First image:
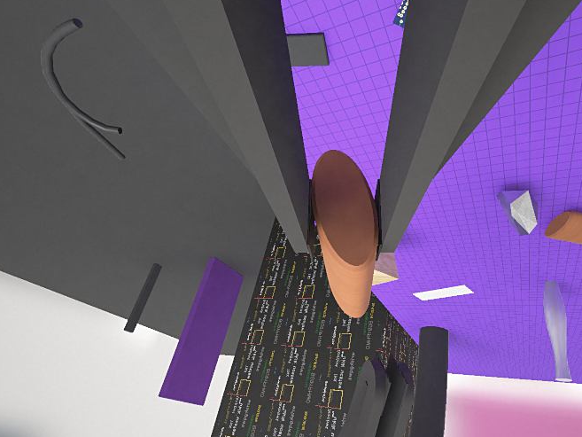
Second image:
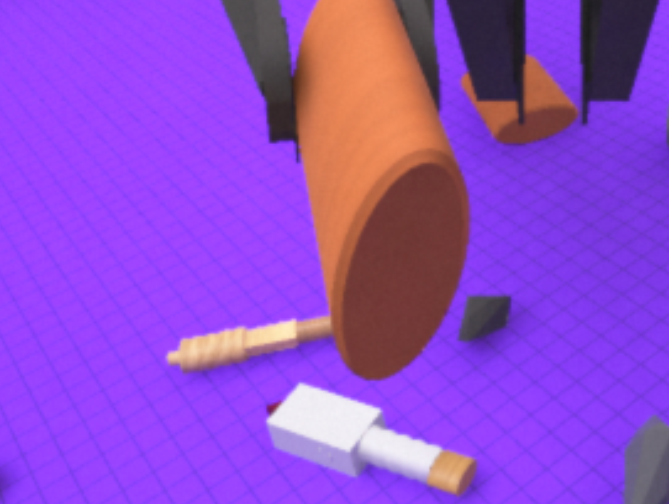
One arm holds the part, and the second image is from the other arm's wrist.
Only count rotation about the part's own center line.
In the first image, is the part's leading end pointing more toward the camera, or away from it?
away

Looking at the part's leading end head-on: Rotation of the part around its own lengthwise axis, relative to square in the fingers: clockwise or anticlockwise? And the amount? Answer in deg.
11.7 deg clockwise

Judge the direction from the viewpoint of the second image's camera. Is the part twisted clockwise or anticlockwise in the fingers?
clockwise

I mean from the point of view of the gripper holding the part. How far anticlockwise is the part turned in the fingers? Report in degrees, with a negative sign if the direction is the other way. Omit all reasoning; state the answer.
11.7
